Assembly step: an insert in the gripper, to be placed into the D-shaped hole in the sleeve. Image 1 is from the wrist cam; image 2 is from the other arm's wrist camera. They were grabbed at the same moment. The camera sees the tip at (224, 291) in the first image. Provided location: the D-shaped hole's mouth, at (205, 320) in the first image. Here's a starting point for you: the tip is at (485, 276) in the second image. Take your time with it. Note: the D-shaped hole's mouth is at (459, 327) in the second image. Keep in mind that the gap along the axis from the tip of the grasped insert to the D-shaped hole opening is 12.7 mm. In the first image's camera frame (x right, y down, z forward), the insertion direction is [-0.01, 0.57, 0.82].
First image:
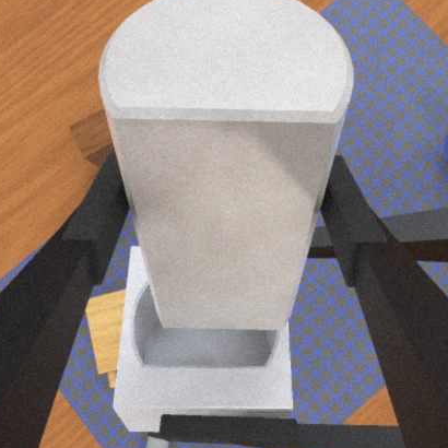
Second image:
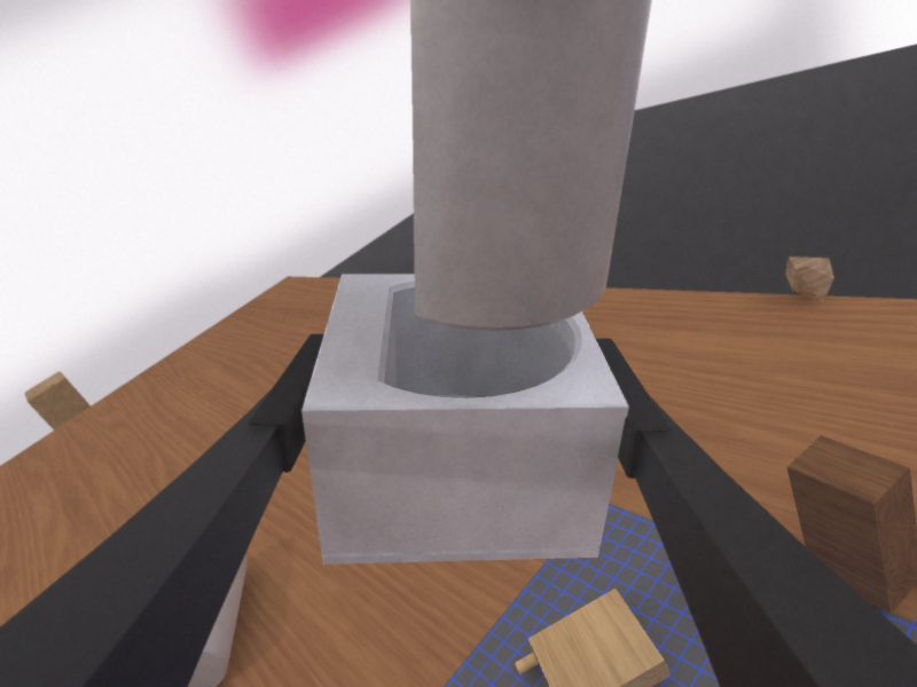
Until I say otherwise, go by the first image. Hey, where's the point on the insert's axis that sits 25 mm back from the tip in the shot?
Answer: (224, 251)
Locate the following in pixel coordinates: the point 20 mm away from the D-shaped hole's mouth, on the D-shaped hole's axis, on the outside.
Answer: (203, 293)
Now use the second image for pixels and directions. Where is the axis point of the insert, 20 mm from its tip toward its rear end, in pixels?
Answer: (491, 154)
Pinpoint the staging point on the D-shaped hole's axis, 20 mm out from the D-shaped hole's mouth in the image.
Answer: (462, 223)
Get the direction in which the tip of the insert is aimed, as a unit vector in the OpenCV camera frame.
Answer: [-0.02, 0.86, 0.51]
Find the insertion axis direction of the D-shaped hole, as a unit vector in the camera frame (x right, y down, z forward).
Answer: [-0.02, 0.86, 0.51]
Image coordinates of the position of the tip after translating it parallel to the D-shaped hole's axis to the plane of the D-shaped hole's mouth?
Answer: (482, 342)
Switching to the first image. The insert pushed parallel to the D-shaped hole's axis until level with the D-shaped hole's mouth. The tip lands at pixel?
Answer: (224, 308)
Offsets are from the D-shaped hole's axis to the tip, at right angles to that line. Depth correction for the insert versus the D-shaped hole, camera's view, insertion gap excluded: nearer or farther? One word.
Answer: nearer
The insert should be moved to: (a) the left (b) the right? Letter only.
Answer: a
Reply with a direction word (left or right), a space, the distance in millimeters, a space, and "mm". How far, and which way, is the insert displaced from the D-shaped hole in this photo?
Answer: right 5.7 mm
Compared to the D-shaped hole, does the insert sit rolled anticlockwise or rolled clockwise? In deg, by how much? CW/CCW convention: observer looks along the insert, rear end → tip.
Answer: 1° clockwise
